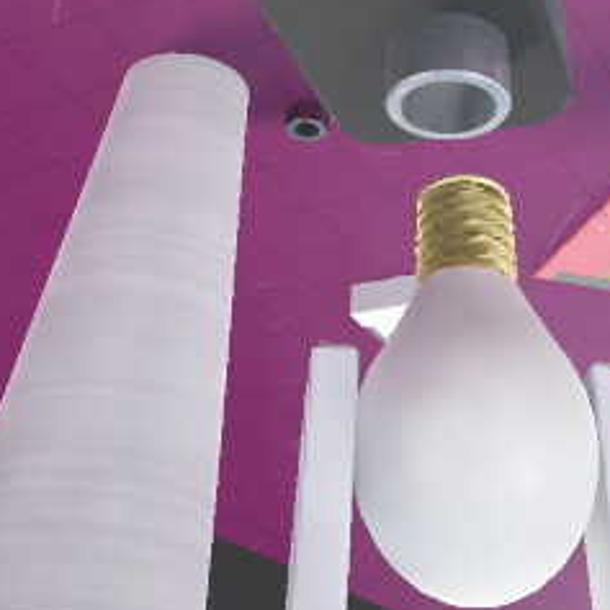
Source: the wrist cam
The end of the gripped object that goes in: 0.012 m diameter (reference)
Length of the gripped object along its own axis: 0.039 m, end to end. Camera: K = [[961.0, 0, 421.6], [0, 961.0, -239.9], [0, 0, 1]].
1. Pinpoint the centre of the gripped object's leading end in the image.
[463, 200]
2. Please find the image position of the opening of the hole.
[448, 108]
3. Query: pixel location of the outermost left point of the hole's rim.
[399, 108]
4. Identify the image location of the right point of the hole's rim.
[496, 108]
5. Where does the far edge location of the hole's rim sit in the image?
[448, 133]
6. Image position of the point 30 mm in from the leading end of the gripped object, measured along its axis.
[474, 479]
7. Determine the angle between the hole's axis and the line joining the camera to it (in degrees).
59°
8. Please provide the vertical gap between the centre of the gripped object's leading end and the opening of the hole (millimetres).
14.3 mm
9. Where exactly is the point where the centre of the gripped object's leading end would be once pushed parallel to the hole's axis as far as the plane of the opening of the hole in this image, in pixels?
[461, 96]
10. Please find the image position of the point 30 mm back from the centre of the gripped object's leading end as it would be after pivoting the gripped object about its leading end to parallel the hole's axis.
[469, 494]
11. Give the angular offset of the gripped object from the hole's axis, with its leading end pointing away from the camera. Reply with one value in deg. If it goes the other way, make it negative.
+8
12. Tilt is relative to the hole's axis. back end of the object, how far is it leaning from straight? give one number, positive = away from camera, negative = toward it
-8°
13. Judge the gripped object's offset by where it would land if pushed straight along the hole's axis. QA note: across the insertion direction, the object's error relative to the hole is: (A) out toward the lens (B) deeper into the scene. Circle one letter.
A
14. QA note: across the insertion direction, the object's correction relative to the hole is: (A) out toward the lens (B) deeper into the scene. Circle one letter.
B
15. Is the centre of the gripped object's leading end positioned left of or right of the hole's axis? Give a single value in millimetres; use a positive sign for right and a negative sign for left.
+1.9
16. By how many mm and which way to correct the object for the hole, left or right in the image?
1.9 mm left
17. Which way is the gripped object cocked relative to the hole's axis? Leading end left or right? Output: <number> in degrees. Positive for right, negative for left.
-1
